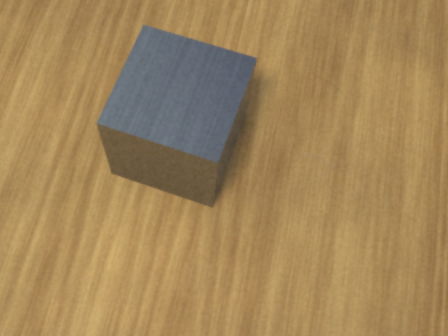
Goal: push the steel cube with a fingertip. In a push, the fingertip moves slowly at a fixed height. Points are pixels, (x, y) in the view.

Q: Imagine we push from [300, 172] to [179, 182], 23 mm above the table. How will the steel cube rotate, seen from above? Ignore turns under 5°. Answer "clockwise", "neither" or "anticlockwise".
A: clockwise
